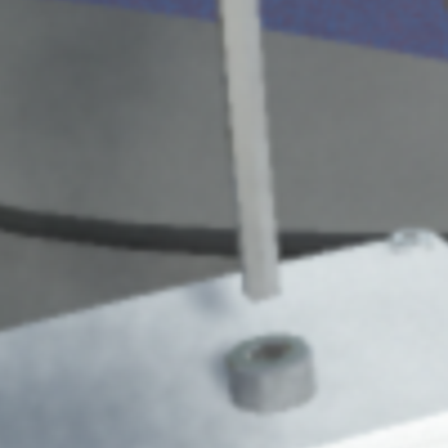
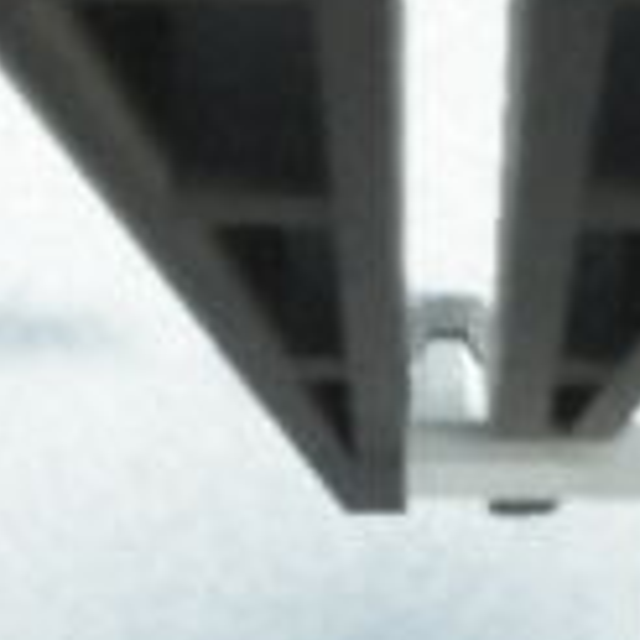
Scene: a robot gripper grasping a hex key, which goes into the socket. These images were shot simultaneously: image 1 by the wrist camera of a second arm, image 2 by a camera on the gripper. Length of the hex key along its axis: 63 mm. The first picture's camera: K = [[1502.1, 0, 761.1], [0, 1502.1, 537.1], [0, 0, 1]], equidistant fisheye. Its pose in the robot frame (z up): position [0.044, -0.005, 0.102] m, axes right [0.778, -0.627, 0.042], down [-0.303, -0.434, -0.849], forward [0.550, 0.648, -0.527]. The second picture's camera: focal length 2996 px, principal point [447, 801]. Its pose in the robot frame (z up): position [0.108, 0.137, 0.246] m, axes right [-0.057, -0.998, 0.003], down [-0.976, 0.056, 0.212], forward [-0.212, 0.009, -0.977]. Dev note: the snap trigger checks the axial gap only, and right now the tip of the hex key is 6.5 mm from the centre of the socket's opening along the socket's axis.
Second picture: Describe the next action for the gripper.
It's lined up and straight, so push it straight in.
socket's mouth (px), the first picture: [268, 350]
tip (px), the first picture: [262, 295]
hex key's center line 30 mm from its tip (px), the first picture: [238, 18]
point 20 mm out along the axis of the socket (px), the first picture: [250, 174]
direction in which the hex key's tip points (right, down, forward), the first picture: [-0.04, 0.85, 0.53]
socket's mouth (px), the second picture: [446, 362]
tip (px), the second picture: [446, 368]
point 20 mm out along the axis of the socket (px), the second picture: [447, 383]
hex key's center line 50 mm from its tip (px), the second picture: [448, 437]
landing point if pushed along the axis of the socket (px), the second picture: [445, 362]
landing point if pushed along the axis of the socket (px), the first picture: [268, 350]
